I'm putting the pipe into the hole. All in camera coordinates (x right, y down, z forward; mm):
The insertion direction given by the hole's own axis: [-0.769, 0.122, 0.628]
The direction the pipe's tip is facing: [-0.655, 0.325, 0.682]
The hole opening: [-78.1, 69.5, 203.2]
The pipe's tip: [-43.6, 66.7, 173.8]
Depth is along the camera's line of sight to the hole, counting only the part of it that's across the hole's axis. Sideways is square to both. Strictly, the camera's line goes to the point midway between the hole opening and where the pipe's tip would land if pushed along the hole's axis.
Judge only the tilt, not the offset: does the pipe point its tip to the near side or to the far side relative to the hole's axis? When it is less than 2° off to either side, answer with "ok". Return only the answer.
far side

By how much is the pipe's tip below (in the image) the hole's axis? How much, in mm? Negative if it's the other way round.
3

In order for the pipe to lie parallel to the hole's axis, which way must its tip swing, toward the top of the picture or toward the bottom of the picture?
up
